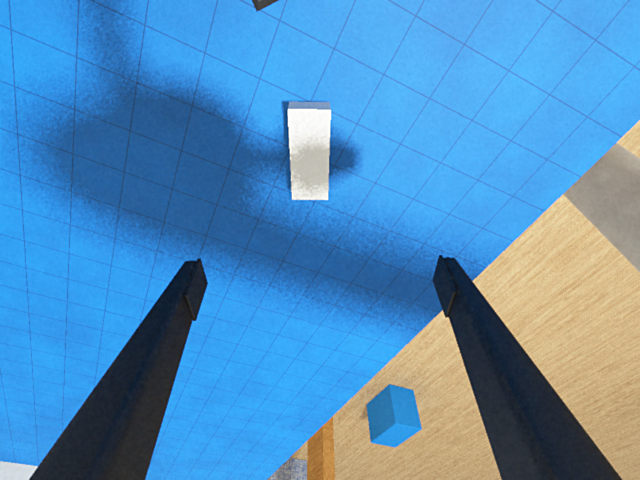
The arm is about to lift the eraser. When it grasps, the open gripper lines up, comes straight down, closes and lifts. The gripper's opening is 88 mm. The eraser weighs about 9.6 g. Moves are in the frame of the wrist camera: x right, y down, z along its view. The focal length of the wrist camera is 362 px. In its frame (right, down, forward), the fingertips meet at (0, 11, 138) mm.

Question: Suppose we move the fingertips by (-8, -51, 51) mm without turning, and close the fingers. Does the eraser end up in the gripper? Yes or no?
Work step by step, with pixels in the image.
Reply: Open fingertips: (221, 165) and (389, 163)
Their height above the table: 16 mm
Way in: clear.
Between the pads: nothing. They close 5 mm short of it.
Answer: No
